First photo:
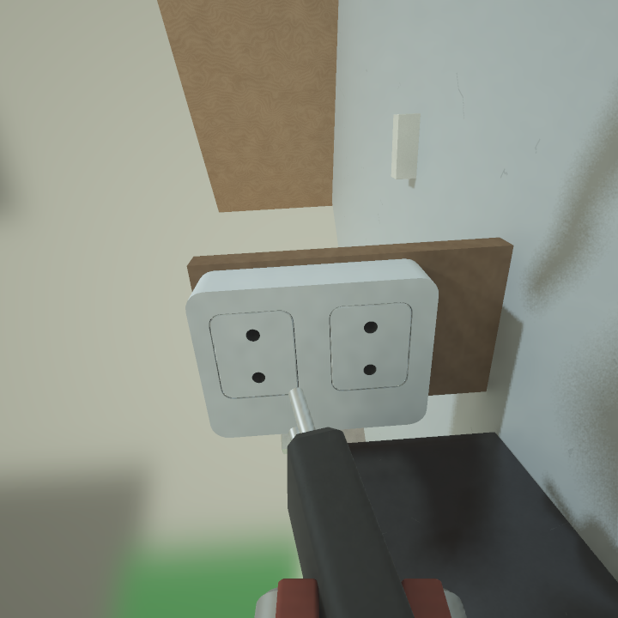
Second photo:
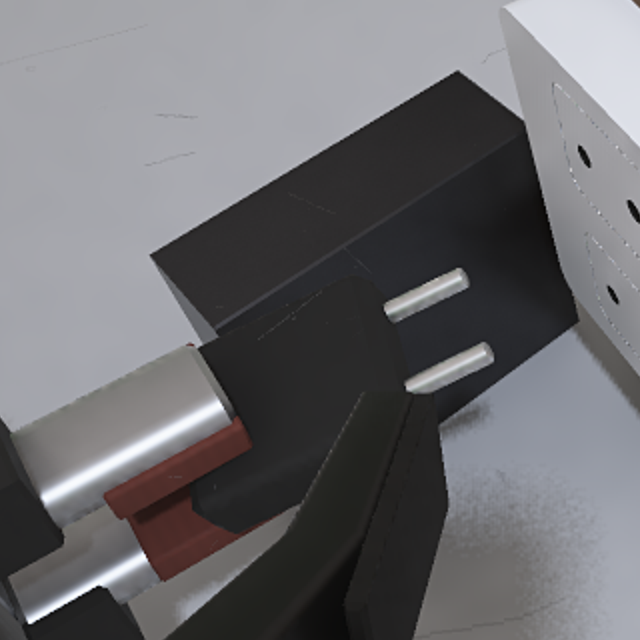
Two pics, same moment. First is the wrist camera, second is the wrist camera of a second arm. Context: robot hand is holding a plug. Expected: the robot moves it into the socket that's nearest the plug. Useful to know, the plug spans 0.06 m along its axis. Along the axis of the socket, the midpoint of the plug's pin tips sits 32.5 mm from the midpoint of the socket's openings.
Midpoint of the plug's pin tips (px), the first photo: (295, 411)
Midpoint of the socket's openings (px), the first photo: (255, 357)
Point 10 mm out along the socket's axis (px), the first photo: (253, 372)
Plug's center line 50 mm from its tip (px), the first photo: (352, 610)
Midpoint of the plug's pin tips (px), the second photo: (477, 313)
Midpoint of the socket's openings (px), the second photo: (608, 183)
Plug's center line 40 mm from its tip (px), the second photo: (290, 403)
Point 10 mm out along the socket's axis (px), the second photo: (564, 206)
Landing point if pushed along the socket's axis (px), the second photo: (620, 236)
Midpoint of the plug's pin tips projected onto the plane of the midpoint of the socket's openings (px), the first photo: (294, 352)
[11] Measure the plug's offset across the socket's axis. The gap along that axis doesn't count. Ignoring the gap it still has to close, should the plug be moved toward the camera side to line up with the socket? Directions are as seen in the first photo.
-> No
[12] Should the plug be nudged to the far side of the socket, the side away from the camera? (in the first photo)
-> Yes
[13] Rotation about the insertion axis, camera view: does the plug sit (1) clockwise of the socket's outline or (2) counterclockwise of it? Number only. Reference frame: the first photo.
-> 1
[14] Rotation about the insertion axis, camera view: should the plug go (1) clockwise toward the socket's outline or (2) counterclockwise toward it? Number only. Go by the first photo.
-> 2
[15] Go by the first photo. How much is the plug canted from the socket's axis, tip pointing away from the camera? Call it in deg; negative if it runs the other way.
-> -12
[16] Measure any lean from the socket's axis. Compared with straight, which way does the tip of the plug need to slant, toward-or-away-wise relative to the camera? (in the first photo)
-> Away from the camera
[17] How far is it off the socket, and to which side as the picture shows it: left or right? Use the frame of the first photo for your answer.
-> 14.3 mm to the right
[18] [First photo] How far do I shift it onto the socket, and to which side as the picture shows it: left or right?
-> 14.3 mm to the left
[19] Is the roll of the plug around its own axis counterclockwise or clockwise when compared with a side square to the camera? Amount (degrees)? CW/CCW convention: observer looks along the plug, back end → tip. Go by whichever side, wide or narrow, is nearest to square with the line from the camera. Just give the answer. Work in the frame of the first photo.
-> Clockwise, 10°
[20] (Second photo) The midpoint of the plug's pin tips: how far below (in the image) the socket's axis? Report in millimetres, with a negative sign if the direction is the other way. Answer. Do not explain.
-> +10.3
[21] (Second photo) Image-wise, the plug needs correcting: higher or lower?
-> Higher
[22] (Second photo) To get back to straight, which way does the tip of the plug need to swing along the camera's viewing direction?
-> Away from the camera
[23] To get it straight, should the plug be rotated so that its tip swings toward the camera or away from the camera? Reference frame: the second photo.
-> Away from the camera
